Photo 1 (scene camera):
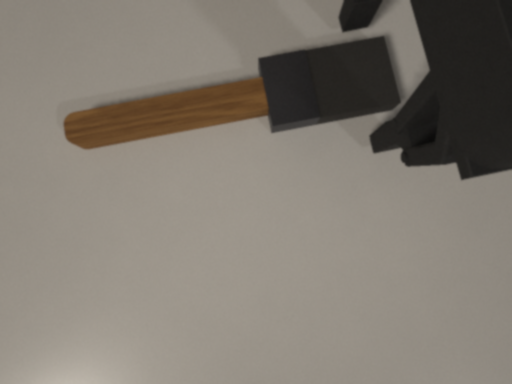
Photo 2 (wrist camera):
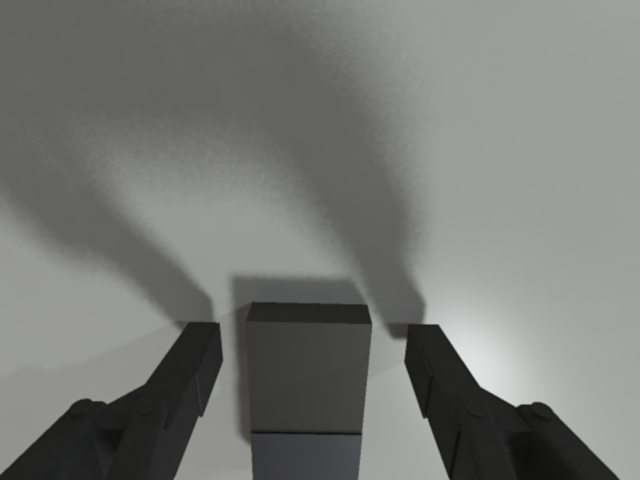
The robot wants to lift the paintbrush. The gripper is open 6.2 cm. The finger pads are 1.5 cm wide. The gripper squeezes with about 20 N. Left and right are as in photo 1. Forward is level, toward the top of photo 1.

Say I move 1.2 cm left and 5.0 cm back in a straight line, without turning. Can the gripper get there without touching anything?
No
